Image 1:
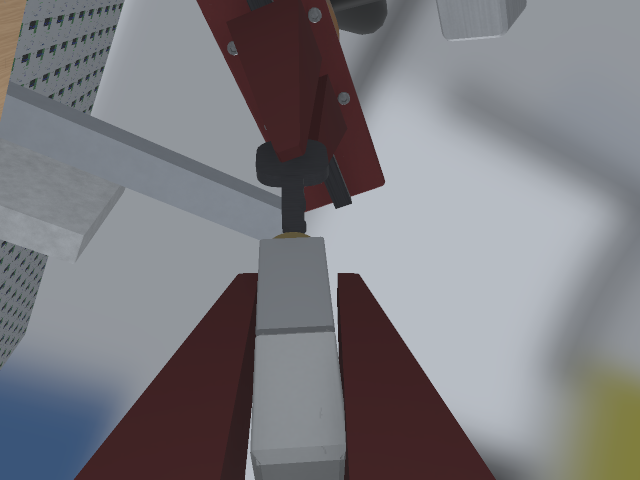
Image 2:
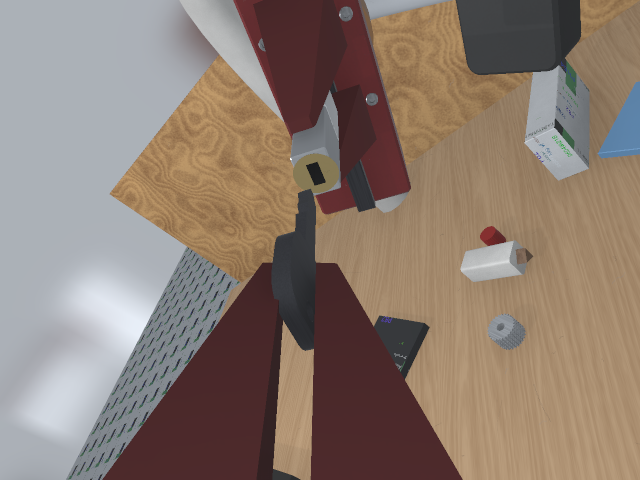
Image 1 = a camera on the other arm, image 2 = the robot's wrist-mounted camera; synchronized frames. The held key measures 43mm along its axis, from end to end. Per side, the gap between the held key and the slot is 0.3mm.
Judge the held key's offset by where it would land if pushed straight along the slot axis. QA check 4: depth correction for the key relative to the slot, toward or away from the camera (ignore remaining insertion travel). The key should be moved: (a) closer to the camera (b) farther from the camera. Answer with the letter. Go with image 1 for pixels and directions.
a
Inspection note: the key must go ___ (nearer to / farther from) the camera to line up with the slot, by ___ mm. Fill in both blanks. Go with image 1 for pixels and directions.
Nearer to, 2 mm
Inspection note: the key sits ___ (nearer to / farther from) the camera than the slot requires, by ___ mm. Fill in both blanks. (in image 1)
Farther from, 2 mm
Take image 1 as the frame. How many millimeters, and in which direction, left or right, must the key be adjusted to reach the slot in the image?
1 mm, left
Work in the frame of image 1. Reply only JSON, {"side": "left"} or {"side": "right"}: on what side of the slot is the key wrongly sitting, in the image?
{"side": "right"}
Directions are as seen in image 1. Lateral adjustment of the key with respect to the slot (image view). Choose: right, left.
Left
